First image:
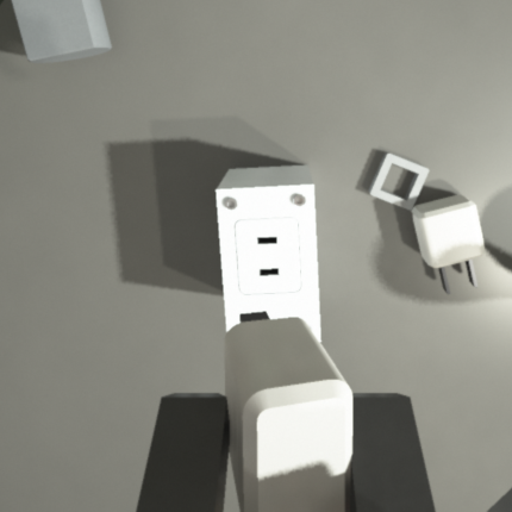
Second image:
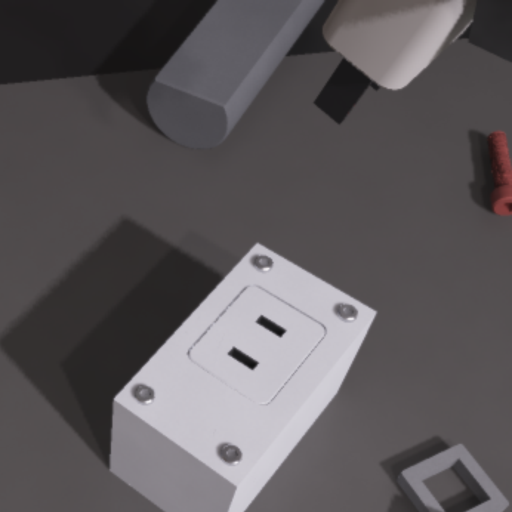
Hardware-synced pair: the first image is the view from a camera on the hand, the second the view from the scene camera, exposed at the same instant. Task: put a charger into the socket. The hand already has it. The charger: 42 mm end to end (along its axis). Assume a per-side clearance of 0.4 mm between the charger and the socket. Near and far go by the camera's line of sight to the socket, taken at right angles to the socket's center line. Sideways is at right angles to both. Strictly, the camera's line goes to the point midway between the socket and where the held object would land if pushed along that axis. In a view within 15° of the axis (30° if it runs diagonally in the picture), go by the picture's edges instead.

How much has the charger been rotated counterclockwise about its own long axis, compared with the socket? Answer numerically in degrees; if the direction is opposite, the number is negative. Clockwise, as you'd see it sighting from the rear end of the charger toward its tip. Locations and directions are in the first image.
-3
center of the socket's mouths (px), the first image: [268, 256]

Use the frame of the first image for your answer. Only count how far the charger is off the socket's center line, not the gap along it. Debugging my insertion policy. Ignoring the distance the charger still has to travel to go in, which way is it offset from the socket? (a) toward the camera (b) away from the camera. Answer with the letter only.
a

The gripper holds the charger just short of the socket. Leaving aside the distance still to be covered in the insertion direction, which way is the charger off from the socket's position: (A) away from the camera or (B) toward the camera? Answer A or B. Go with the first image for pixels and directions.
B
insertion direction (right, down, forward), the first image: [0.00, -0.15, 0.99]
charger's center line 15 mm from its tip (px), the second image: [388, 37]

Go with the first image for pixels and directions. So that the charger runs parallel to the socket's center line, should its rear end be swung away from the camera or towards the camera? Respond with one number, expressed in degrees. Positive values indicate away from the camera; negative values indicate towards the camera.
4
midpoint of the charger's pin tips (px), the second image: [346, 96]
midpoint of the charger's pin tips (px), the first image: [252, 341]
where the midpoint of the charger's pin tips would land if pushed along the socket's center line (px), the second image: [273, 321]
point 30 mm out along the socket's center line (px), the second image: [279, 271]
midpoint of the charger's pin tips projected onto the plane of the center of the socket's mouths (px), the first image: [266, 236]

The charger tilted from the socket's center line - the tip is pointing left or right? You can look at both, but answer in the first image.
left

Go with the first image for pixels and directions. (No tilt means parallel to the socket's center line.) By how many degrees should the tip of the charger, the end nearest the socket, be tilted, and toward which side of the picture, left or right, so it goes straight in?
13° to the right
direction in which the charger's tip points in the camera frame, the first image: [-0.24, -0.10, 0.97]
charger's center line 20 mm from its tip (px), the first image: [271, 390]
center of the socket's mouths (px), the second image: [257, 342]
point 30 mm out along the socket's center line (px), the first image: [264, 289]
